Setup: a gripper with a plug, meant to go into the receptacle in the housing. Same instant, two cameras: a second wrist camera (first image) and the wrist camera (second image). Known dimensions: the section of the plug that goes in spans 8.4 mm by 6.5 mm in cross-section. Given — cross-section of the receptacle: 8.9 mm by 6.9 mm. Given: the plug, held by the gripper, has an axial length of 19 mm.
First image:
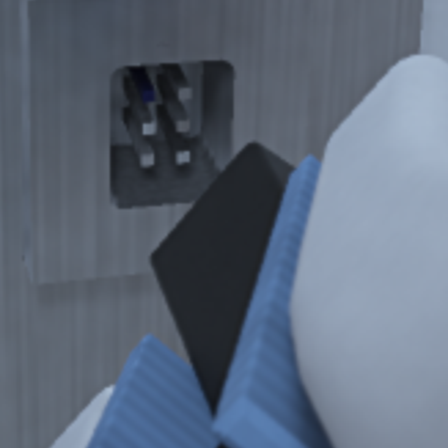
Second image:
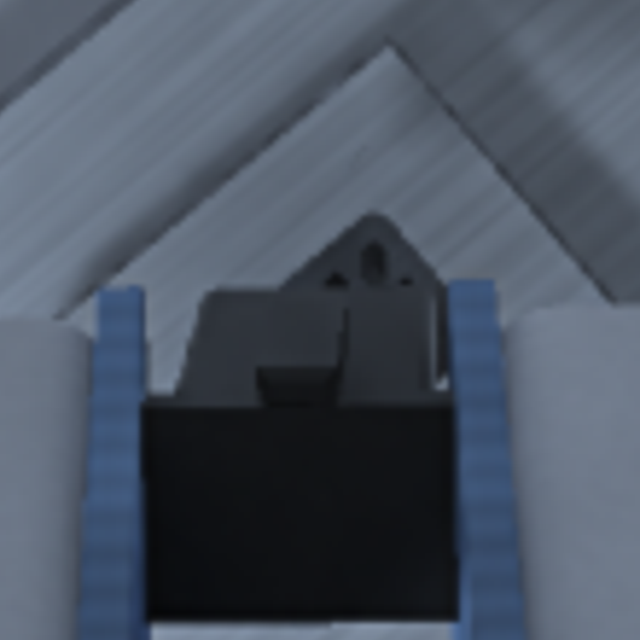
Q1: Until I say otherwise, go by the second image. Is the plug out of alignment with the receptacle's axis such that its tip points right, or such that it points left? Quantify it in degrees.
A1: right, 1 deg
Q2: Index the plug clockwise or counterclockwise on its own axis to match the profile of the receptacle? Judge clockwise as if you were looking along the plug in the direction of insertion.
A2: counterclockwise
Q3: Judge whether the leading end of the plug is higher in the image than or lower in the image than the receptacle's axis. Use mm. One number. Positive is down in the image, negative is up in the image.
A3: -1.2
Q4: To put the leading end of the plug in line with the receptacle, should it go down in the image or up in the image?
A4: down
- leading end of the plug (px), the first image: (243, 228)
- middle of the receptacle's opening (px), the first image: (171, 134)
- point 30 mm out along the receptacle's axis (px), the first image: (312, 446)
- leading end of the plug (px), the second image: (319, 374)
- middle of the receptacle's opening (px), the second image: (346, 344)
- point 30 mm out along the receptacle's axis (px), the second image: (342, 537)
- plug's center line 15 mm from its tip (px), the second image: (304, 480)
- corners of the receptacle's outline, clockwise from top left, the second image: (200, 351), (376, 203), (491, 338), (316, 485)
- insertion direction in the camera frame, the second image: [-0.04, -0.08, 1.00]
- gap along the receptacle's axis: 10.9 mm
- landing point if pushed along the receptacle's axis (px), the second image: (322, 315)
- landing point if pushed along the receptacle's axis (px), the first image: (198, 133)
